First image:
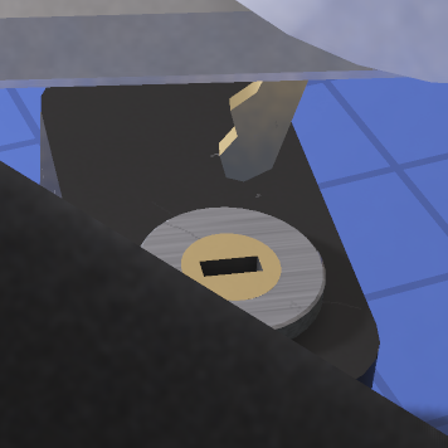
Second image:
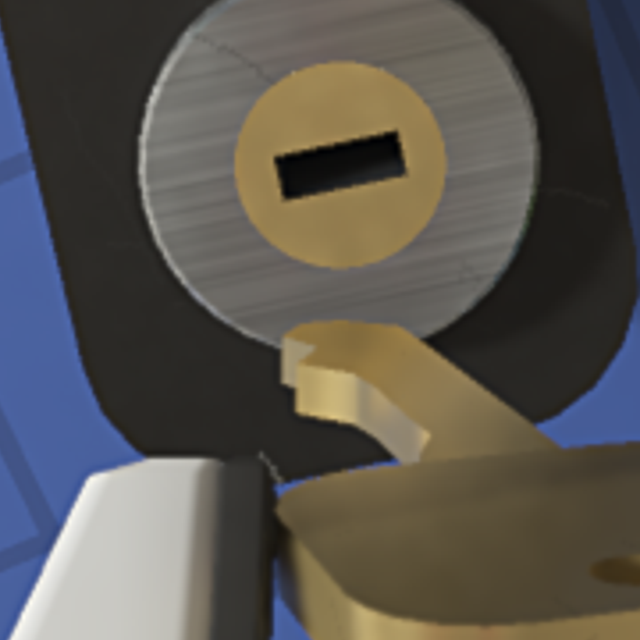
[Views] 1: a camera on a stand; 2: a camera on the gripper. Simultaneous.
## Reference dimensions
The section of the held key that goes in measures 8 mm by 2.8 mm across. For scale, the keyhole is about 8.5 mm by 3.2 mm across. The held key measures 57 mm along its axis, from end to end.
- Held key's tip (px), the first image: [234, 173]
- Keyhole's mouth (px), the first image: [231, 266]
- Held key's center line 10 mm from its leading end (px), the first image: [259, 111]
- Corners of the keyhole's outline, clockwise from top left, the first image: [198, 261], [257, 256], [263, 271], [203, 276]
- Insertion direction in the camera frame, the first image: [-0.06, 0.77, 0.63]
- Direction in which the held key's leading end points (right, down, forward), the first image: [-0.30, 0.78, 0.55]
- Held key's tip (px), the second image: [321, 344]
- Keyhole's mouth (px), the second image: [340, 165]
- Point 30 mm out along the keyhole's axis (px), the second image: [344, 283]
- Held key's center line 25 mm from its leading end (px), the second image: [442, 448]
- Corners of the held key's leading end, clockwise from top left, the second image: [301, 323], [340, 320], [341, 365], [302, 369]
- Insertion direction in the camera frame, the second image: [-0.08, -0.18, 0.98]
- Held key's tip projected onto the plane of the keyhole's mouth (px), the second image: [321, 253]
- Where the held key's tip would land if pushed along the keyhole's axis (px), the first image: [222, 295]
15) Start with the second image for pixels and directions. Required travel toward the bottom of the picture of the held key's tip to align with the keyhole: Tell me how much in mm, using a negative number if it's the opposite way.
-6
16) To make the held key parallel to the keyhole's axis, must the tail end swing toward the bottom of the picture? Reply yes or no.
Yes
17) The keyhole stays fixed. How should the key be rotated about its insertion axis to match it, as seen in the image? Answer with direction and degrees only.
counterclockwise 11 degrees
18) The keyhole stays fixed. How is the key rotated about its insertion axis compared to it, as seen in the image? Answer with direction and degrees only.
clockwise 11 degrees
